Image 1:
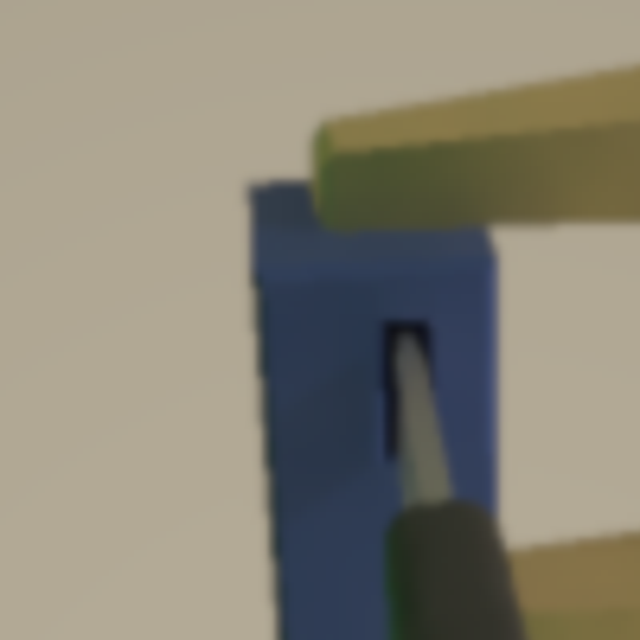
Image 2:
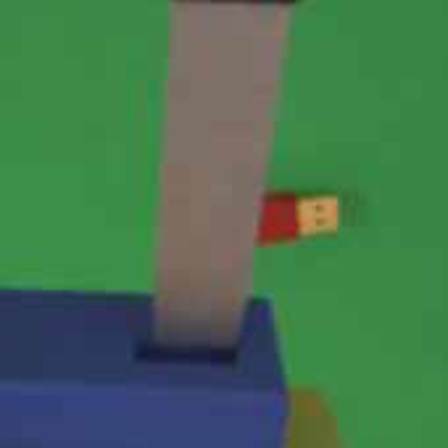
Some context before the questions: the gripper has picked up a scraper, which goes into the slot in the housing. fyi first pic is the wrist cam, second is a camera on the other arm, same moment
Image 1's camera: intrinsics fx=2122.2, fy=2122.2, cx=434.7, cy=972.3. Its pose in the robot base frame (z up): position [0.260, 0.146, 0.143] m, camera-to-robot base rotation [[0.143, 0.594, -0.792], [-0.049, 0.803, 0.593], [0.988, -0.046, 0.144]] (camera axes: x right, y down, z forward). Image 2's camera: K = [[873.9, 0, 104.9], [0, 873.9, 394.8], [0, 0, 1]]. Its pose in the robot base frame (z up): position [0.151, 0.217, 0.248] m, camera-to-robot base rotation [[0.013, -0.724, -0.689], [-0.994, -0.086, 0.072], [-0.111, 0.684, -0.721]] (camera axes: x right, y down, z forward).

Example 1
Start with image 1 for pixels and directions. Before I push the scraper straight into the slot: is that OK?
Yes. It's lined up and straight, so guide it straight in.
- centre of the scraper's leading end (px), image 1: [406, 391]
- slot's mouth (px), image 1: [407, 392]
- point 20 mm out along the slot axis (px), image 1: [424, 486]
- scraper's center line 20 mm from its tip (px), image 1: [423, 485]
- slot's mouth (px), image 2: [188, 350]
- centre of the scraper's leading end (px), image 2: [194, 341]
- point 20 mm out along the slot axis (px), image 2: [204, 195]
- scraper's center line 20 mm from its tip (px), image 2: [211, 183]
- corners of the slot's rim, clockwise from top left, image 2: [135, 337], [240, 342], [242, 364], [135, 359]
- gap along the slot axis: 1.3 mm
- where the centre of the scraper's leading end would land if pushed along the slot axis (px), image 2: [193, 350]
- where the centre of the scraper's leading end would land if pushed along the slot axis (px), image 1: [405, 385]
